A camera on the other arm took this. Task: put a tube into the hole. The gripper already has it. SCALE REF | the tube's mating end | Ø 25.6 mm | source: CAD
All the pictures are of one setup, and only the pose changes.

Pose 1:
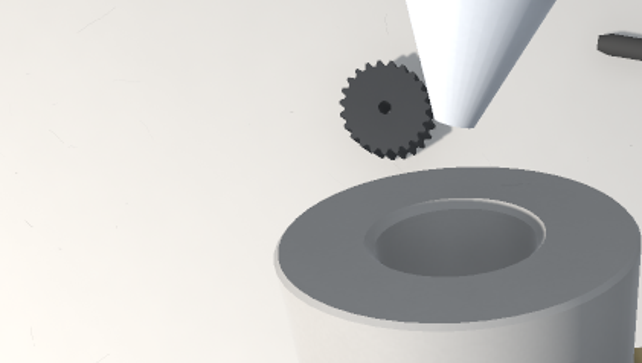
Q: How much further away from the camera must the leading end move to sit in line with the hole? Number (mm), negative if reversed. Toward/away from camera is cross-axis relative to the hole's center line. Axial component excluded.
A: -6
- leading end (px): [454, 122]

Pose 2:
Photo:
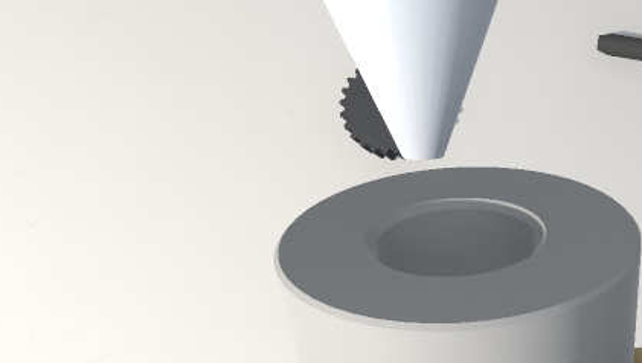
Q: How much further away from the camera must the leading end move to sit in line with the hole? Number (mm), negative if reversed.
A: -4
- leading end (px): [423, 156]

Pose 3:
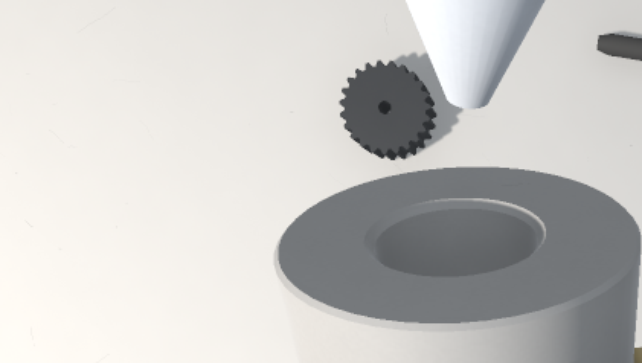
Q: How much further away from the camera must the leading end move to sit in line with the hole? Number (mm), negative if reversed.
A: -1
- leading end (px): [467, 98]

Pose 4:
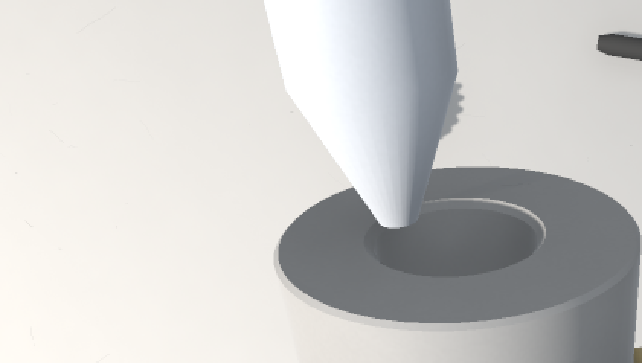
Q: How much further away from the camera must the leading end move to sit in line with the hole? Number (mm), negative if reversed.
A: -6
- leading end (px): [398, 220]

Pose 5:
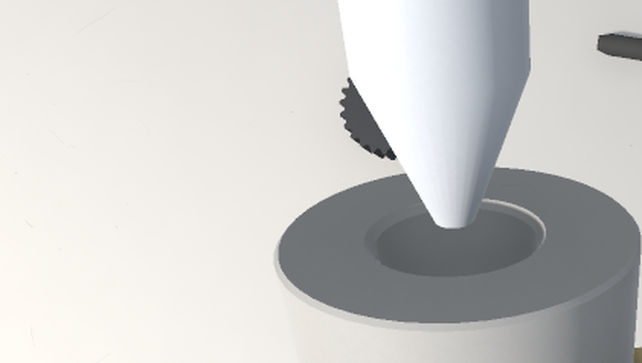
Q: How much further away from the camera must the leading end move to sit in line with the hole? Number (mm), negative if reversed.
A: 0
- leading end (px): [454, 219]

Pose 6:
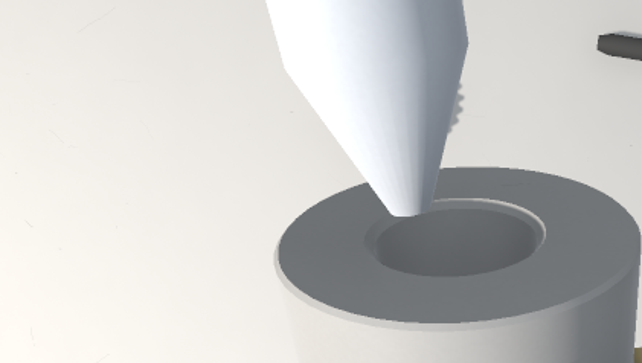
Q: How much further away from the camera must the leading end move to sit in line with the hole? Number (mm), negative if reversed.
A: 1
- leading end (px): [410, 208]

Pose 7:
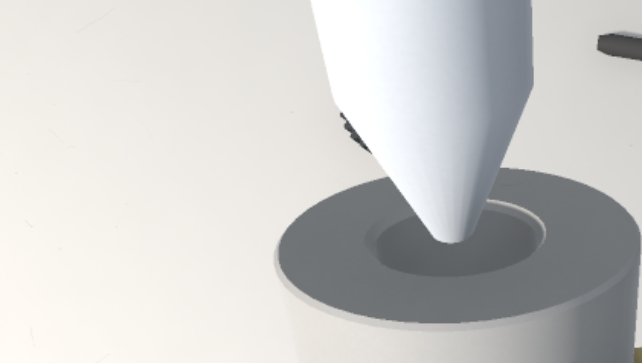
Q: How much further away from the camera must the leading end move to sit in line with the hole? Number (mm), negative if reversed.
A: 8
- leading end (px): [452, 230]

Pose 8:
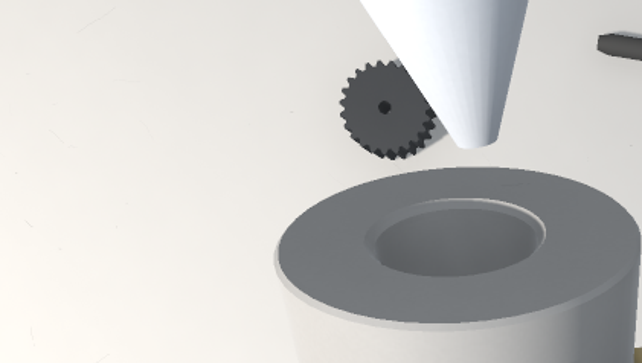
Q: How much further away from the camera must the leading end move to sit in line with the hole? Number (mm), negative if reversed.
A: -4
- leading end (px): [477, 142]
